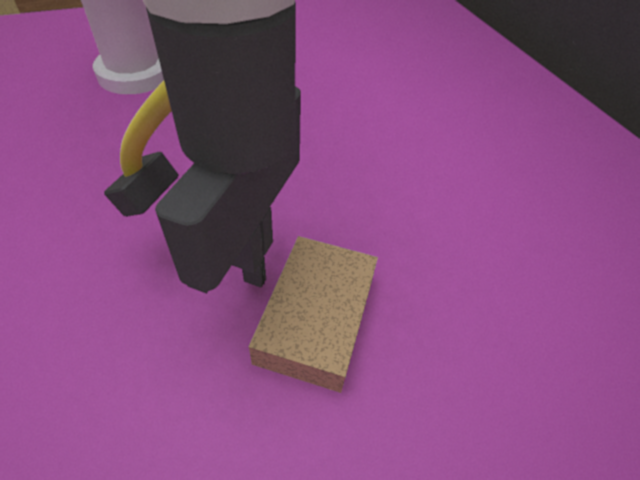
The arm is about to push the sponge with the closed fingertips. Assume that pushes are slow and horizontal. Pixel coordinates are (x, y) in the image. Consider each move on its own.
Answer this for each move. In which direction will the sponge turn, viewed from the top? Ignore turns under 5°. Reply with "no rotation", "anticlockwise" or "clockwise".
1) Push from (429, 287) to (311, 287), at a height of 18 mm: anticlockwise
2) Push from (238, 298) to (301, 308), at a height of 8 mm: no rotation
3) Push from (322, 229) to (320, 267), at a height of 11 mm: no rotation
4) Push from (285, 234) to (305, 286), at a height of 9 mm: clockwise
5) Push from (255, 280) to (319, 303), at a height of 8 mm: clockwise
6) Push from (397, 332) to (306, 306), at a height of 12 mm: no rotation
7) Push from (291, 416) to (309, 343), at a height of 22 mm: no rotation
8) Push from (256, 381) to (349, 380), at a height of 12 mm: anticlockwise
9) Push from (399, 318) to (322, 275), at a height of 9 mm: anticlockwise
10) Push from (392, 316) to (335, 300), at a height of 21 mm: anticlockwise
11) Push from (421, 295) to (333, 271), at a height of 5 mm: anticlockwise
